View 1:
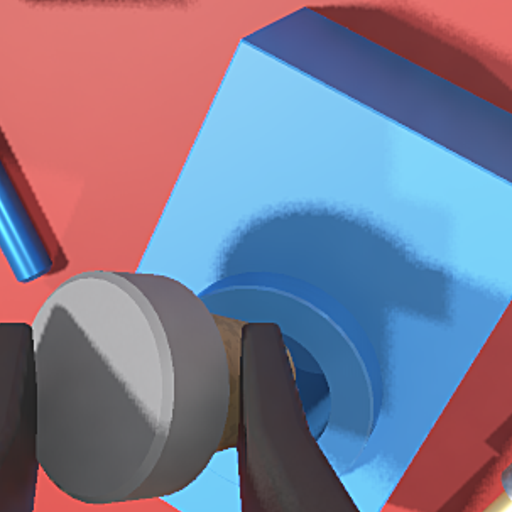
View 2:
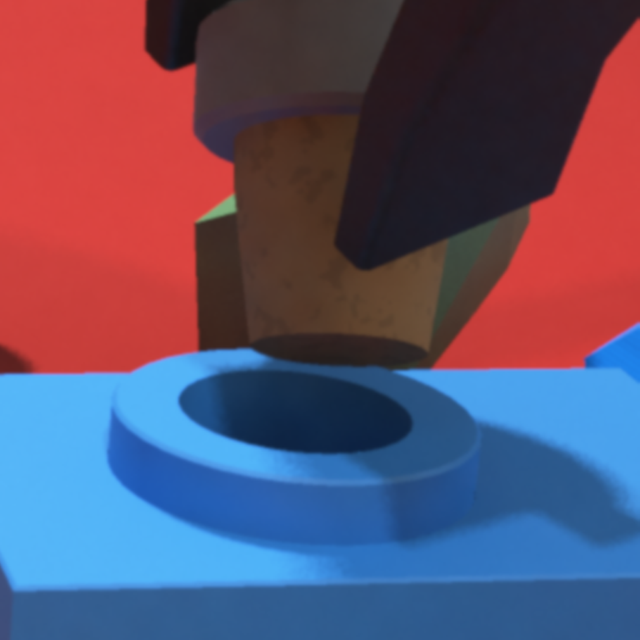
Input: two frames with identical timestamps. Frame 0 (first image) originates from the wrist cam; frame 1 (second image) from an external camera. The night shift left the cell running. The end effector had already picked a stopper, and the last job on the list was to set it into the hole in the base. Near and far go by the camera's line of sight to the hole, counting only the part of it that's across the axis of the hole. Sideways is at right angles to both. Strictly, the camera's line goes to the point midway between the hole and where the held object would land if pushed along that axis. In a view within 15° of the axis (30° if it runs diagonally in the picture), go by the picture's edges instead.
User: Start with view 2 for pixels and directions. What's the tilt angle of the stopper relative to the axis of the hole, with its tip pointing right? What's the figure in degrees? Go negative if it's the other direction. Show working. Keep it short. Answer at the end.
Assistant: Tip at [338, 350]
30 mm back along its center line: [348, 46]
If it were straight, that would be at [370, 38]
The difference has a component of 20.5 px left
At about 10.99 px/mm, that's 20.5 / 10.99 = 1.9 mm
Its rear end leans asin(1.9 / 30) = 4° that way, so its tip points right
=> 4

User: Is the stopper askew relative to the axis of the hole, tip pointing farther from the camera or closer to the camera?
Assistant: Closer

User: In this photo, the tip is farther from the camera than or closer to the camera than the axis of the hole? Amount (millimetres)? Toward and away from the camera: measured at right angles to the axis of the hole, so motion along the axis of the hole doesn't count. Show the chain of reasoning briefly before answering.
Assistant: View 2: tip at [338, 350], hole at [294, 410]
View 1: tip at [251, 381], hole at [260, 393]
Let g be the gap along the axis, d the offset away from view 2's camera, and s the offset to the right in view 2
s ≈ 3.4 mm
In view 2 it looks 6.0 mm out along the axis: 0.94 g + 0.35 d = 6.0
In view 1 it looks -2.0 mm across the axis (right is positive): -0.97 d + 0.24 s = -2.0
Solving: g = 5.3 mm, d = 2.9 mm
=> 2.9 mm farther

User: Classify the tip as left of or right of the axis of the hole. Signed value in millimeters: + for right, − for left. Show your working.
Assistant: Tip at [338, 350], hole at [294, 410]
Gap along the axis ≈ 5.4 mm
Pushed straight in, it lands at [332, 403]
Its miss has a component of 37.2 px right
Scale that way ≈ 10.91 px/mm
Offset = 37.2 / 10.91 = 3.4 mm
=> 3.4

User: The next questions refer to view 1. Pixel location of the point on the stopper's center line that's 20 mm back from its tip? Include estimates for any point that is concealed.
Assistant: [153, 383]

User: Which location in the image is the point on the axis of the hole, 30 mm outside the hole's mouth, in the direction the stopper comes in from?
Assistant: [187, 495]

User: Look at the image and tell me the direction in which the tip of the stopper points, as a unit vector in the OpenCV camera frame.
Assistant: [0.70, 0.11, 0.70]

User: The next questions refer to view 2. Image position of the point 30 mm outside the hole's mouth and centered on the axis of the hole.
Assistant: [325, 100]

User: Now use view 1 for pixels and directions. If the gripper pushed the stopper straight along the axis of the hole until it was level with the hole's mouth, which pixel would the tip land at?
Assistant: [263, 366]

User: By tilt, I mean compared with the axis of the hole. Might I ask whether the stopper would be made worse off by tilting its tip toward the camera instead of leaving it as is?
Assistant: No
